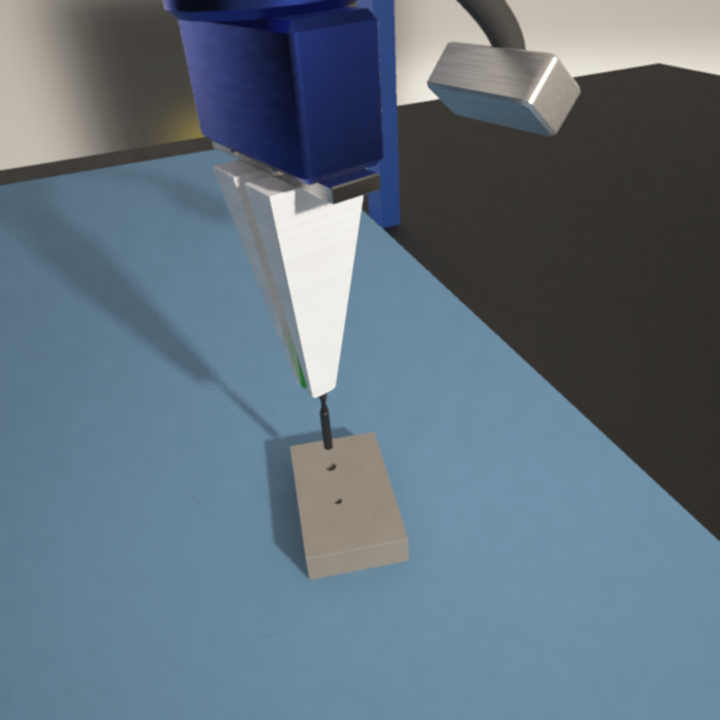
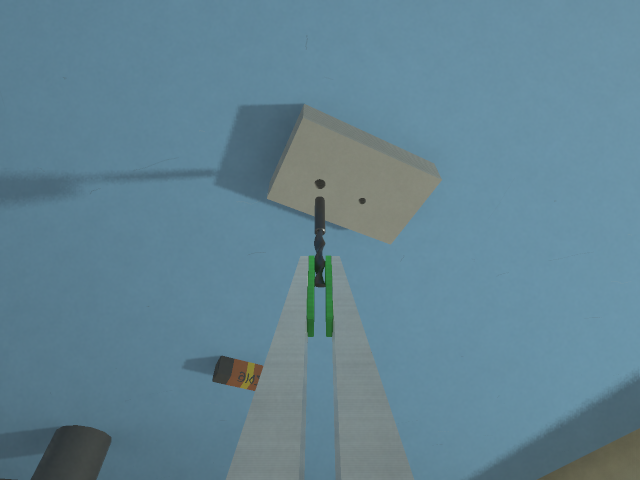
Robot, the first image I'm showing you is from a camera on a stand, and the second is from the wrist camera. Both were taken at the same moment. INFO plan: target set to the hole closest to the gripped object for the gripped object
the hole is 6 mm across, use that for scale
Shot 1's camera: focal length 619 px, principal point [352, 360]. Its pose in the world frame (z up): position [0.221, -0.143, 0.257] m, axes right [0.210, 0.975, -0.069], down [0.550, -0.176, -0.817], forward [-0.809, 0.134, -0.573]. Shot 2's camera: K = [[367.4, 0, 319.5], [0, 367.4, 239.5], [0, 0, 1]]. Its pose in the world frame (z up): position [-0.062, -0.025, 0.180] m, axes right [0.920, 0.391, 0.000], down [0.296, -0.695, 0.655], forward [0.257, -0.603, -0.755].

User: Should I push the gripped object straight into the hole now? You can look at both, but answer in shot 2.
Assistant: Yes. It's lined up and straight, so guide it straight in.
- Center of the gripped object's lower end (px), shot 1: [328, 447]
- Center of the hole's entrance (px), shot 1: [330, 466]
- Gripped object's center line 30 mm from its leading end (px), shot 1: [323, 403]
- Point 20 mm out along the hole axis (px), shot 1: [327, 439]
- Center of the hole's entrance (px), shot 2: [319, 184]
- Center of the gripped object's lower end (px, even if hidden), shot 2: [319, 199]
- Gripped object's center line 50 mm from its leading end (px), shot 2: [319, 273]
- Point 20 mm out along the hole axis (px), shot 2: [319, 206]
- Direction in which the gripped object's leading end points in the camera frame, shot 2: [0.00, -0.65, 0.76]
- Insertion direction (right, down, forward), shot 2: [0.00, -0.66, 0.76]
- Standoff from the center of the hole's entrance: 1.43 cm
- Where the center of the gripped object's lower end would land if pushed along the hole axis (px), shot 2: [319, 184]
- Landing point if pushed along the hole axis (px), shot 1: [330, 466]

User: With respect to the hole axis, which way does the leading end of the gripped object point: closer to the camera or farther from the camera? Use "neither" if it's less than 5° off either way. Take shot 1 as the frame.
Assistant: neither
